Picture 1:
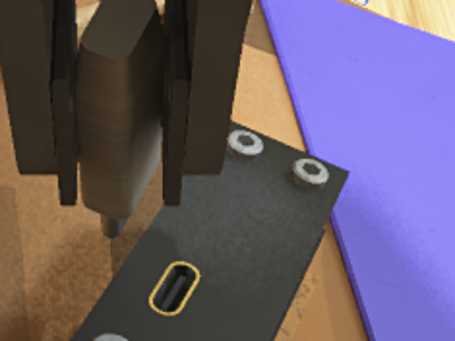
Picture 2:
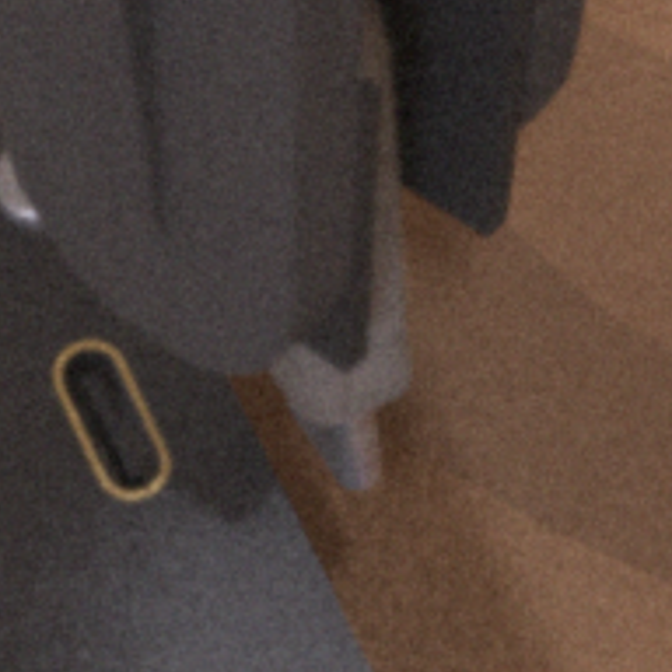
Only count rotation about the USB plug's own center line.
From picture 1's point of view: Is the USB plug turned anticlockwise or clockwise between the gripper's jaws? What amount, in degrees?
25° clockwise
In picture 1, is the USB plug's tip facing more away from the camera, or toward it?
away
